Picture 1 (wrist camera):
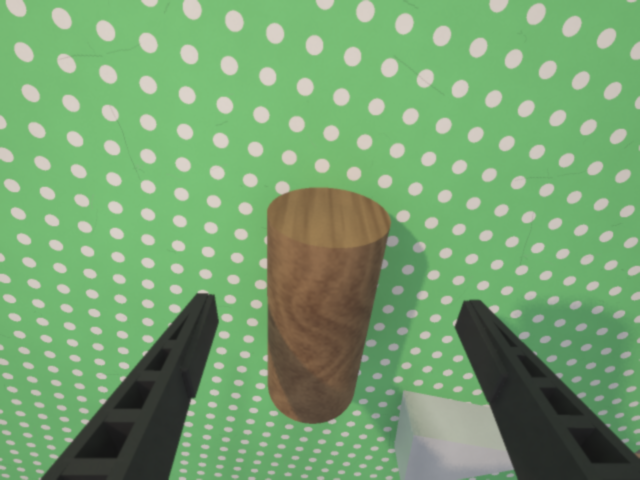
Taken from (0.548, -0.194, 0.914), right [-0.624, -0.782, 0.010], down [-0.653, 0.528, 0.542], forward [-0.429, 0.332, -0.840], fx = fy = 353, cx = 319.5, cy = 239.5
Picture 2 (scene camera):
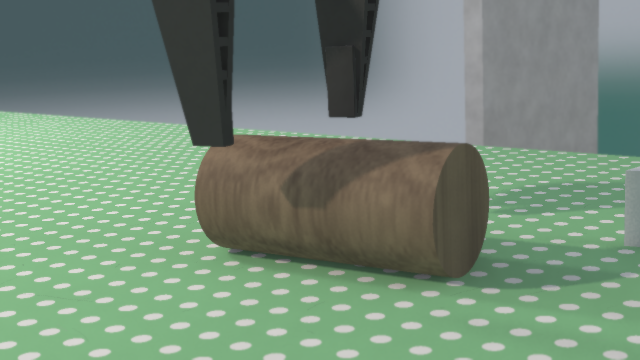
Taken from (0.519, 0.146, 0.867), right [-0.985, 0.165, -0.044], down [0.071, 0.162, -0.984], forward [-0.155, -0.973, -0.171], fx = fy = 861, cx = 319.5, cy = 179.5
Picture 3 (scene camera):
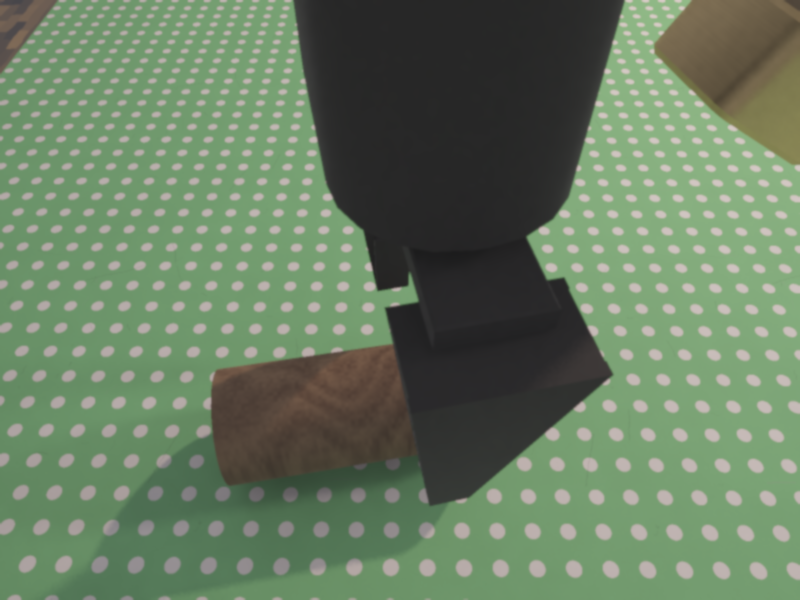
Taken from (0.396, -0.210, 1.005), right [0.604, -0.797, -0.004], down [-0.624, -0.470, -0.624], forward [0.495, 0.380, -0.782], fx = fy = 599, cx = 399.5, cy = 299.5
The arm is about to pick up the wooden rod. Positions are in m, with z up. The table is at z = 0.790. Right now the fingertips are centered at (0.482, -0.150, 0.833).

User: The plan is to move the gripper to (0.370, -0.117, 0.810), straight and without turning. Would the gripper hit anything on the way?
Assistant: Yes

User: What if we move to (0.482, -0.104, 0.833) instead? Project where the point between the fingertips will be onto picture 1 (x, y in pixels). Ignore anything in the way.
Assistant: (237, 369)

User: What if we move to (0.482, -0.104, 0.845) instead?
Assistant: (229, 401)
